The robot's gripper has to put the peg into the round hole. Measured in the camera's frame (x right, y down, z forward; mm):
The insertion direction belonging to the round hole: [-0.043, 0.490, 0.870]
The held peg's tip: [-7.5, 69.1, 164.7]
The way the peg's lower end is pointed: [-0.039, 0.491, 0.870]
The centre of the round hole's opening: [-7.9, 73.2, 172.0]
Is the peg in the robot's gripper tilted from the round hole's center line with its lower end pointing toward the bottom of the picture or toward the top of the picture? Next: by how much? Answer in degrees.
0°

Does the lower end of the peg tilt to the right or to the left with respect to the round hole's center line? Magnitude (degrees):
0°

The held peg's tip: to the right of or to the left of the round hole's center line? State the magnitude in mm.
Right, 0.1 mm
